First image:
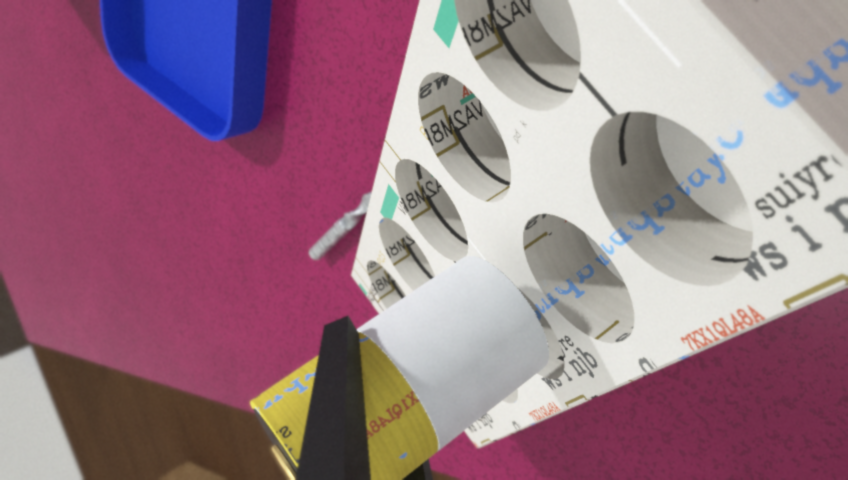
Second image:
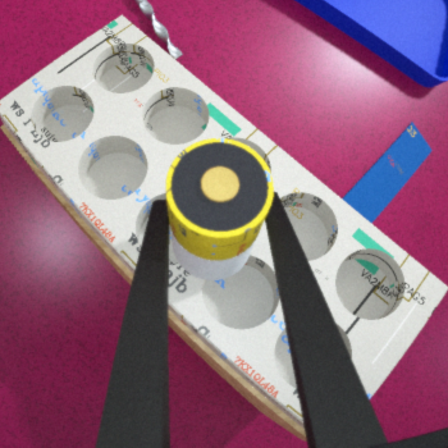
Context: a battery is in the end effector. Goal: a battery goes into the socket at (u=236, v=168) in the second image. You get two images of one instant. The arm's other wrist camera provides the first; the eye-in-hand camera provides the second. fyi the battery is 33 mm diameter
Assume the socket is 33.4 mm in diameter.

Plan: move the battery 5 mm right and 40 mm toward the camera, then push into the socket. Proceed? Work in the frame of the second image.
No. That move goes the wrong way. Shift the battery 5 mm right and 40 mm away from the camera. Then guide it straight in.
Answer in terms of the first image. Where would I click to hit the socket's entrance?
[430, 211]
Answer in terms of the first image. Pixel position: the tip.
[502, 312]
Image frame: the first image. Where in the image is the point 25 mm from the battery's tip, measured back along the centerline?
[422, 370]
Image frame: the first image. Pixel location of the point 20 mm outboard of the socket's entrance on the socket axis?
[372, 247]
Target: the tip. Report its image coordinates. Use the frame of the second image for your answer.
[211, 242]
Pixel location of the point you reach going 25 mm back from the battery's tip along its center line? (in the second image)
[214, 223]
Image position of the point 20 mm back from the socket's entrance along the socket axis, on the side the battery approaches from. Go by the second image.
[240, 148]
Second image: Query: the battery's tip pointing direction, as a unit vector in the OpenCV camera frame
[-0.10, 0.54, 0.83]
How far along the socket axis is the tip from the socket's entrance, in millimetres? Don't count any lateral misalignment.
9 mm
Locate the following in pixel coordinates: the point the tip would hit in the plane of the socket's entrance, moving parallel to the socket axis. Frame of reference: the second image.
[211, 248]
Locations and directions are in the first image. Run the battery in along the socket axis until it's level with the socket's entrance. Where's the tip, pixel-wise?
[529, 292]
